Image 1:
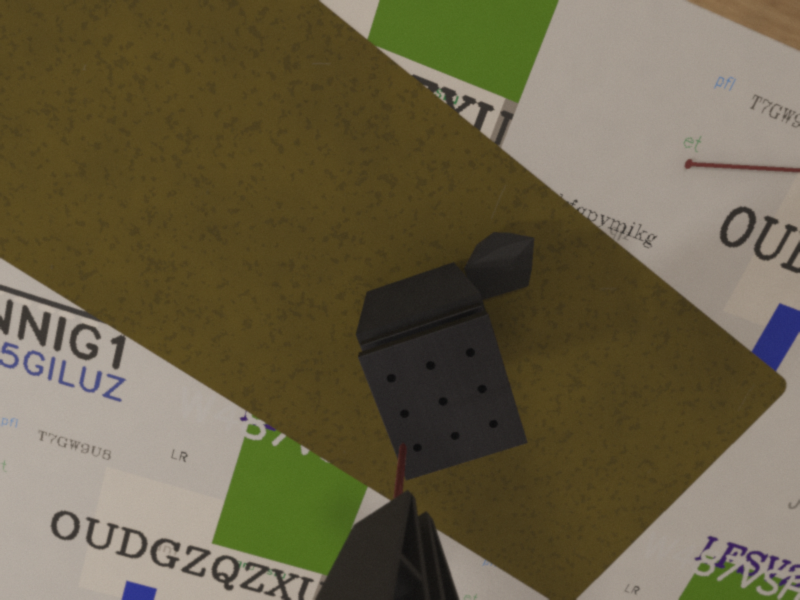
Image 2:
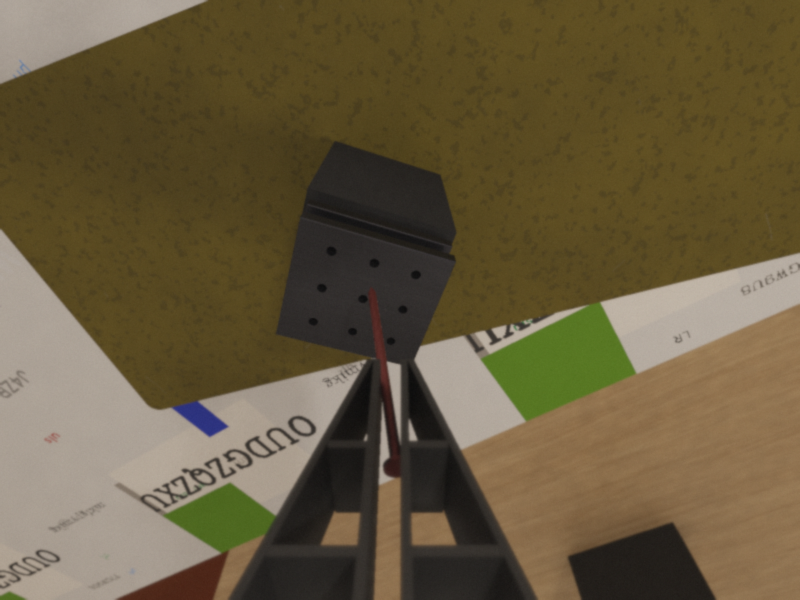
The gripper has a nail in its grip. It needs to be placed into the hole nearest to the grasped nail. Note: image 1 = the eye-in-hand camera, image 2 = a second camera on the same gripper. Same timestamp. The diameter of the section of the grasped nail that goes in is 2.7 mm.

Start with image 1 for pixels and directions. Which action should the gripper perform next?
Tilt the nail's back end 4° right and 6° away from the camera, pivoting on its tip. Shift the nail 1 mm right and 1 mm toward the camera. Then slide it straight in.
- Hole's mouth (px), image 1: (404, 413)
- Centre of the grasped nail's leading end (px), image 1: (403, 442)
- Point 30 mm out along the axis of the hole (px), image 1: (406, 454)
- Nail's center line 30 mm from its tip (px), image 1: (399, 486)
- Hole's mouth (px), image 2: (374, 263)
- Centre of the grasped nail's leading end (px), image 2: (371, 287)
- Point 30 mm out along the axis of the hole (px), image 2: (369, 304)
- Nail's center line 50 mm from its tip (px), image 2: (385, 386)
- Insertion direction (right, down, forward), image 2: [0.00, -0.52, 0.85]
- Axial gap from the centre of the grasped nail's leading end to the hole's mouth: 21 mm
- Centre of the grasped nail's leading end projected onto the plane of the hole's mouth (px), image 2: (374, 260)
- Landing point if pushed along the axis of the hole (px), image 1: (402, 415)
